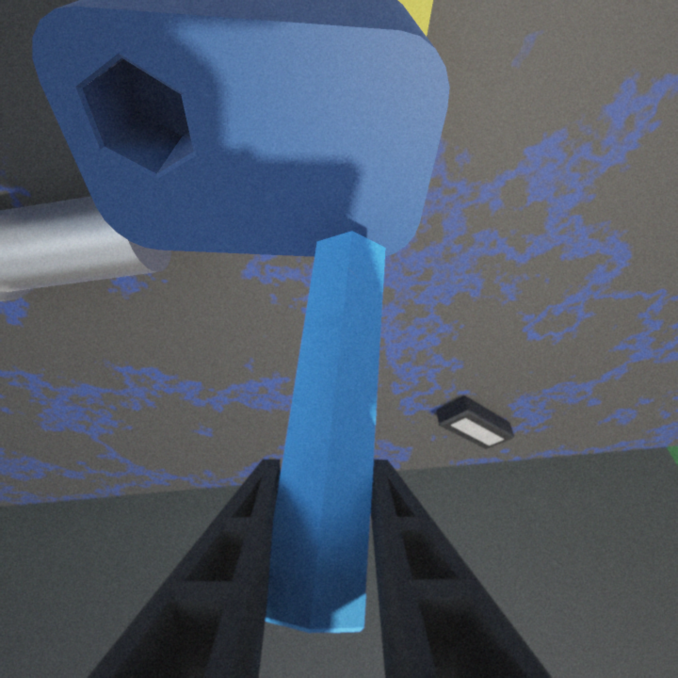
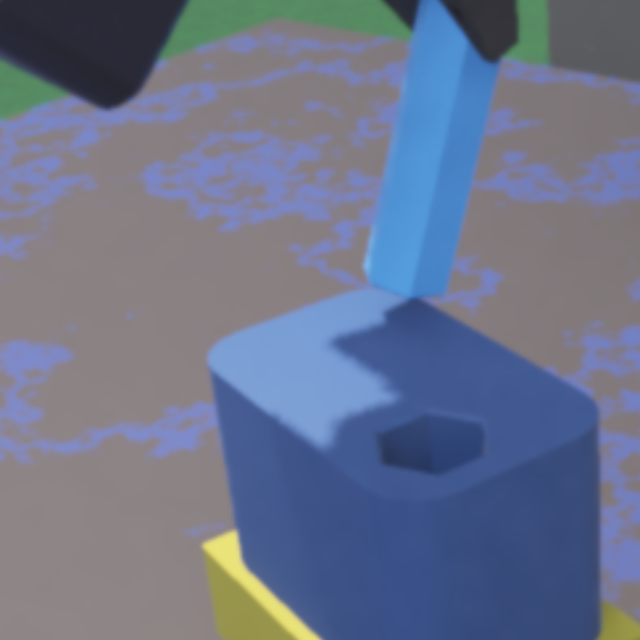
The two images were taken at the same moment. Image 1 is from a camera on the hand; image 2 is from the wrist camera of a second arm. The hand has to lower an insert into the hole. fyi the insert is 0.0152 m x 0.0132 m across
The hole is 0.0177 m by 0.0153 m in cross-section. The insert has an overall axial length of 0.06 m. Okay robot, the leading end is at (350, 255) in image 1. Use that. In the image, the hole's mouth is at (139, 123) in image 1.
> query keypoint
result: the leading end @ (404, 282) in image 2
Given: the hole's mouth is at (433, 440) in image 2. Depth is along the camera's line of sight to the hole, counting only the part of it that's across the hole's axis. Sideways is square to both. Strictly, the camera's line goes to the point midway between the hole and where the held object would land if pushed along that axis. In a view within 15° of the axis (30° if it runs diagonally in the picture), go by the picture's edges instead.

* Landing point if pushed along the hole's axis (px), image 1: (349, 238)
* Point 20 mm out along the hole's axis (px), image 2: (423, 319)
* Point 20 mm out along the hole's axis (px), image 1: (88, 179)
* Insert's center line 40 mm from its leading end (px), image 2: (455, 50)

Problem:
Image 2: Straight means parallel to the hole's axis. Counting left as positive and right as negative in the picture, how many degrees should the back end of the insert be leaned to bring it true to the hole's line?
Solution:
16°

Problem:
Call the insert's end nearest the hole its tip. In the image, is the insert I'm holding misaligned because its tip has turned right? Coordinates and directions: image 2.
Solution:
No

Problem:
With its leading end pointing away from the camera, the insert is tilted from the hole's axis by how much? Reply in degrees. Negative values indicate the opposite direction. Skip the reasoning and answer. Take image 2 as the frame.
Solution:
-4

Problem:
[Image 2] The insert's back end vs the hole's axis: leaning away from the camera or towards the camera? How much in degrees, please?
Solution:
Away, 4°
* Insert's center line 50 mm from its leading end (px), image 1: (321, 532)
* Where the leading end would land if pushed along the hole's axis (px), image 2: (406, 313)

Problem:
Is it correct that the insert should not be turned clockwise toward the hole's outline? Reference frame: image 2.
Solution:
No

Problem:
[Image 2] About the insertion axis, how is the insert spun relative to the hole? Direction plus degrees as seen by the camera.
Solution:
CCW 2°

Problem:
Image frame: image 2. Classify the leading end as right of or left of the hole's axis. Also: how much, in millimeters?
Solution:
Left, 2.5 mm

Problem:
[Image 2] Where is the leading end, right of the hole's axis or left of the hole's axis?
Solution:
Left
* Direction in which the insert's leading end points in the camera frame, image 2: [-0.20, 0.89, 0.42]
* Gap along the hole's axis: 5.8 mm

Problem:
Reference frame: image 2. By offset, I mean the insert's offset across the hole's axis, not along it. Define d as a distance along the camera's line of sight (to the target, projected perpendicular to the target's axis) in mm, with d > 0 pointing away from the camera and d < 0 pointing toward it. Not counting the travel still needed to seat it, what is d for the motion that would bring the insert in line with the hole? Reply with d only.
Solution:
-41.9

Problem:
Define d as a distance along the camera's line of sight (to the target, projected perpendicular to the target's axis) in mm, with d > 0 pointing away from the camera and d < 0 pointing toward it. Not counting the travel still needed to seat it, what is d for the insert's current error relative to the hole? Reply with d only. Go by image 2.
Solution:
41.9

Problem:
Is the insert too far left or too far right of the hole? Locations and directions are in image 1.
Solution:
right
